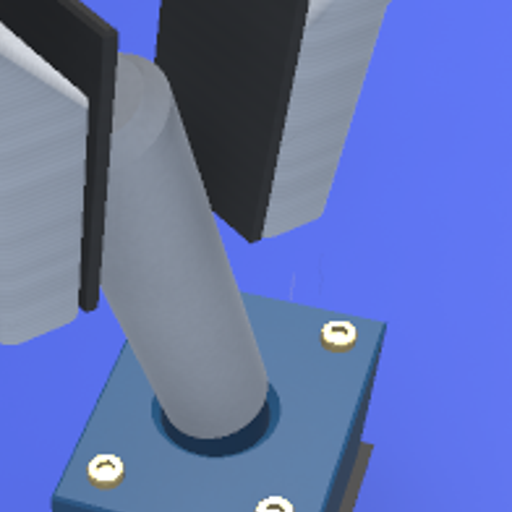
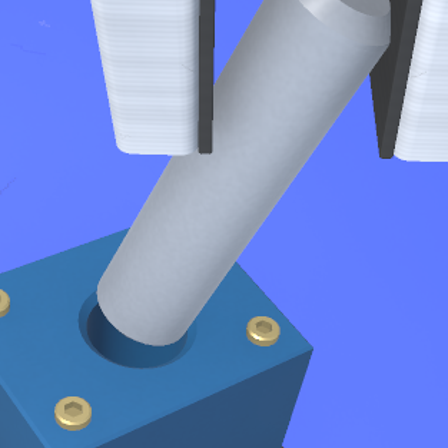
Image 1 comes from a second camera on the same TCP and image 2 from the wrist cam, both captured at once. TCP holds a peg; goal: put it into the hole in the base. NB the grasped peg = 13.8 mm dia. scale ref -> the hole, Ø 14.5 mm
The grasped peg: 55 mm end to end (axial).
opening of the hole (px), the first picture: (215, 407)
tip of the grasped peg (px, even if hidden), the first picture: (217, 397)
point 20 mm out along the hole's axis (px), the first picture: (223, 293)
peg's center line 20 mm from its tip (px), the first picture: (182, 313)
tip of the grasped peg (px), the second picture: (137, 314)
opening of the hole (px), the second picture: (138, 323)
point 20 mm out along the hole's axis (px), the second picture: (151, 216)
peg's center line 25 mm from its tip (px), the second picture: (218, 189)
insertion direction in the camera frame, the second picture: [-0.15, 0.58, 0.80]
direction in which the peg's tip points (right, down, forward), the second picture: [-0.46, 0.53, 0.71]
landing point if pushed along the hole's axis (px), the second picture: (136, 323)
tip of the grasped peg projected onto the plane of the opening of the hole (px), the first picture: (217, 406)
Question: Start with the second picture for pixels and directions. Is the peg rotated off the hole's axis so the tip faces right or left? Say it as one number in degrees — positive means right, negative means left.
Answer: -19
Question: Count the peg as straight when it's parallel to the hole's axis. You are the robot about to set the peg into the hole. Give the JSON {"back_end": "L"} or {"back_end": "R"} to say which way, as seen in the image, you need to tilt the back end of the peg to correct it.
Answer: {"back_end": "L"}
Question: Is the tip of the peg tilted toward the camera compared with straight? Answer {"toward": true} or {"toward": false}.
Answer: {"toward": true}
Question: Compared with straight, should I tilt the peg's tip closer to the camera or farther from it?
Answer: Farther from the camera.
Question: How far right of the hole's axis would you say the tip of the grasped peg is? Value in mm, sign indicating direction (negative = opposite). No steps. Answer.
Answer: -0.3
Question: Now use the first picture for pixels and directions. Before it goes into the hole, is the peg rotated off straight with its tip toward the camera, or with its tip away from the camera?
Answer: It's rotated with its tip away from the camera.
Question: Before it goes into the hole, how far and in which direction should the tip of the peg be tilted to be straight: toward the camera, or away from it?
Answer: 13° toward the camera
